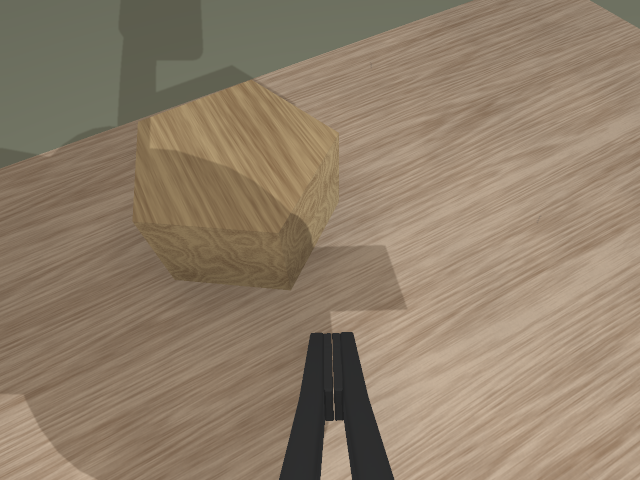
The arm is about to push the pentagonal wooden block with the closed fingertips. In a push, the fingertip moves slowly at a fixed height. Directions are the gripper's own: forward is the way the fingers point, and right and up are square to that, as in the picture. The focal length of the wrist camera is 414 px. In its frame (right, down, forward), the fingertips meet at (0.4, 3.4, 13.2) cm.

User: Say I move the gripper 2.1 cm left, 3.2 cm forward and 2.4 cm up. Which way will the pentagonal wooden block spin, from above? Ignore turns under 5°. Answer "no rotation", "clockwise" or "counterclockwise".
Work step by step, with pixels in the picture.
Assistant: The push goes from (332, 346) to (272, 243).
In the picture, it goes mostly up.
The center of mass is at (239, 188).
The push's line passes through the center of mass.
Pushing up, through the center of mass, slides it with almost no turn.
Answer: no rotation

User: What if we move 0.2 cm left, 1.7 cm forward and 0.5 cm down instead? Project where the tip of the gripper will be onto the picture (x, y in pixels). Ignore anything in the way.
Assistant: (325, 330)
